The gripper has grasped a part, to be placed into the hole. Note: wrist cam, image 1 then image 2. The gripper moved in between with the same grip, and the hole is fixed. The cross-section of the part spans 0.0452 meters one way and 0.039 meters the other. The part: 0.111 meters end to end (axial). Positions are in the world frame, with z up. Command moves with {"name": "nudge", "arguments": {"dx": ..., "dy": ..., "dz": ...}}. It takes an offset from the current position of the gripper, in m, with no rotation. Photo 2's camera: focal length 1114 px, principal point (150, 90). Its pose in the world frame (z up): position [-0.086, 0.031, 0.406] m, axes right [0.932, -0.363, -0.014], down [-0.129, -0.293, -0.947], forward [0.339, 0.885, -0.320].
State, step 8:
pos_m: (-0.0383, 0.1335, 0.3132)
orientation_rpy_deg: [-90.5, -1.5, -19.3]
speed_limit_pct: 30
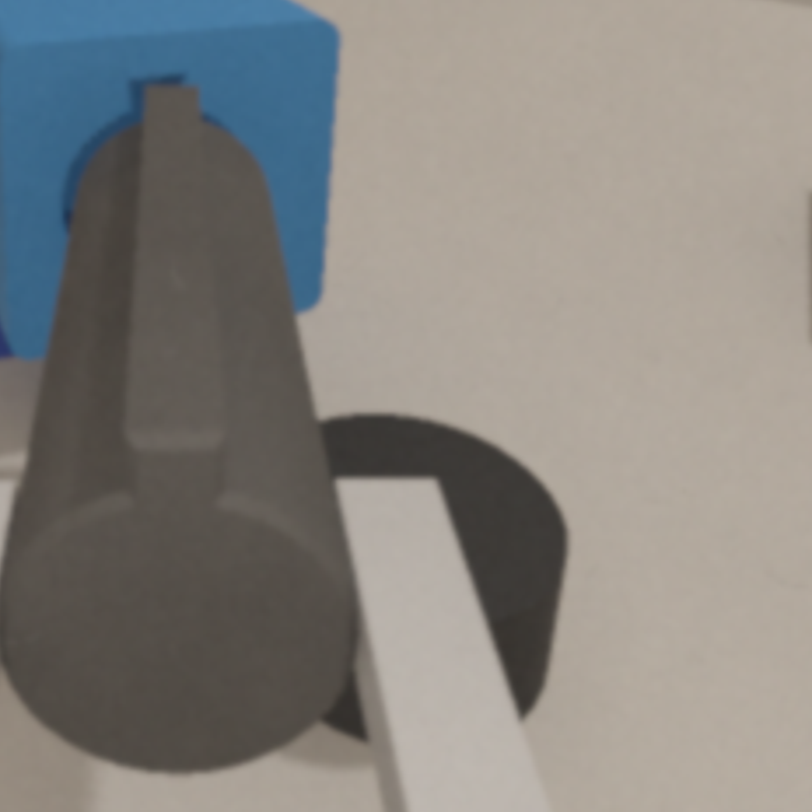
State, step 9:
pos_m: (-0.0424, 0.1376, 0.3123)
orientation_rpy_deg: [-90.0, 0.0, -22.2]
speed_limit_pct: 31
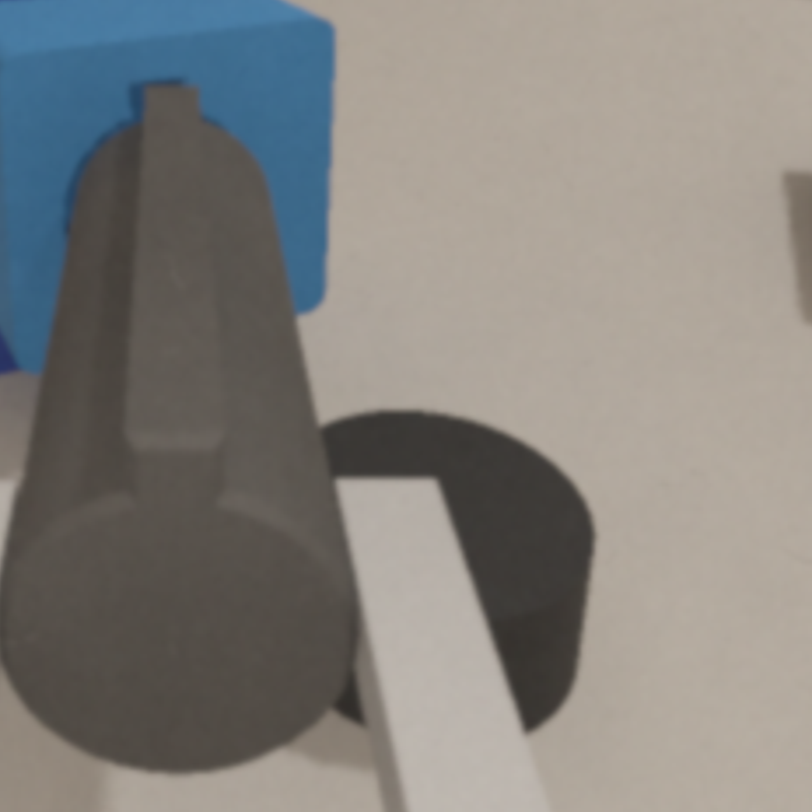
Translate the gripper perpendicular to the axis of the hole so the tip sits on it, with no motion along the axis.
{"name": "nudge", "arguments": {"dx": -0.0002, "dy": 0.0000, "dz": -0.0026}}
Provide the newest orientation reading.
[-90.0, 0.0, -22.2]
